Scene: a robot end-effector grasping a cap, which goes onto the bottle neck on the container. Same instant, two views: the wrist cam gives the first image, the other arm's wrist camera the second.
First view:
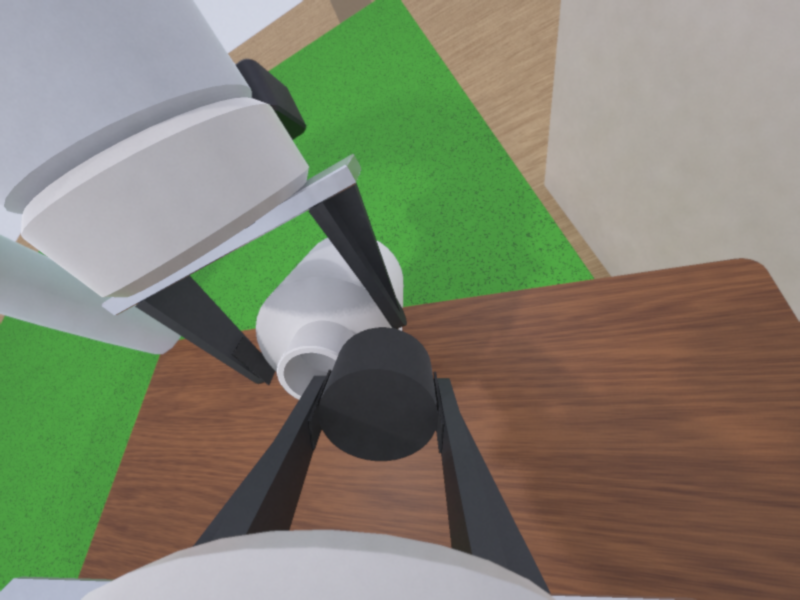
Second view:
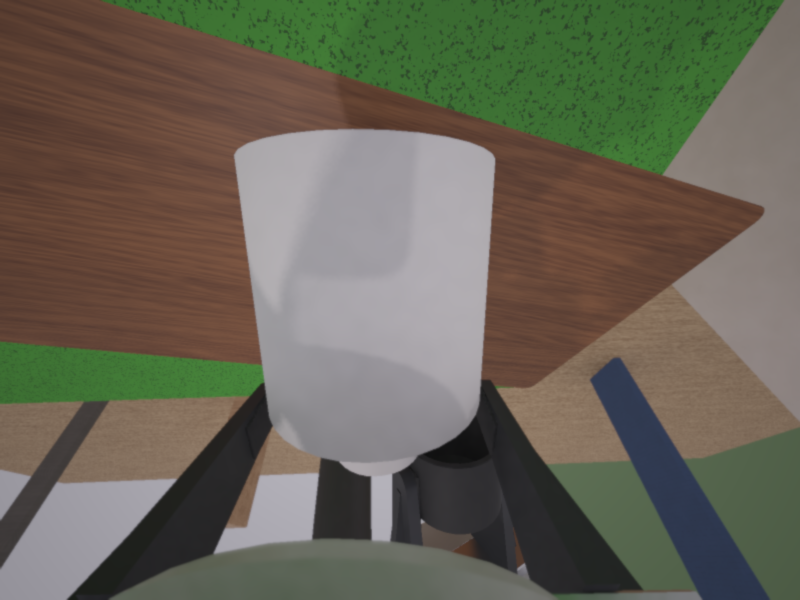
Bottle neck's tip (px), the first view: (315, 378)
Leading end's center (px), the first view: (383, 368)
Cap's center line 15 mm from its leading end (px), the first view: (380, 394)
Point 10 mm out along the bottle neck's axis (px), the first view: (308, 396)
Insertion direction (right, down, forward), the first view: [0.02, -0.47, 0.88]
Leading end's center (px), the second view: (451, 433)
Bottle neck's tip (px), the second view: (378, 441)
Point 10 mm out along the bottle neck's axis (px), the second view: (379, 463)
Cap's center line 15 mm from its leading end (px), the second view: (452, 466)
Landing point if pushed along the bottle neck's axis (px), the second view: (452, 429)
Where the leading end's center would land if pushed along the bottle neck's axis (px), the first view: (384, 365)
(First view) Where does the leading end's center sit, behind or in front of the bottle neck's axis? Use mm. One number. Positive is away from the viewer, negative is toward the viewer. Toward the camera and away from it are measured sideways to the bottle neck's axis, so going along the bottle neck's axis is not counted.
-15.1
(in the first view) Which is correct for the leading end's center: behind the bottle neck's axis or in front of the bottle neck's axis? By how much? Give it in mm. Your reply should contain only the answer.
In front, 15.1 mm
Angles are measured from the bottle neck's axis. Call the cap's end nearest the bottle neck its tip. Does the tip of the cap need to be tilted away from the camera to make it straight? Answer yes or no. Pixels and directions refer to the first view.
no
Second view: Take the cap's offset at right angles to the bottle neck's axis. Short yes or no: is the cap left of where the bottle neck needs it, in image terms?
No
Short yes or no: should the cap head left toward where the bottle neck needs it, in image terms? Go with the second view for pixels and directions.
Yes
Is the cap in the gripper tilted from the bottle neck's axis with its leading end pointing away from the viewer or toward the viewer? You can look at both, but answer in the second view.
Away
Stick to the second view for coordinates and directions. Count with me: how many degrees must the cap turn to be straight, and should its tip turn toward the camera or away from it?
5 degrees, toward the camera.
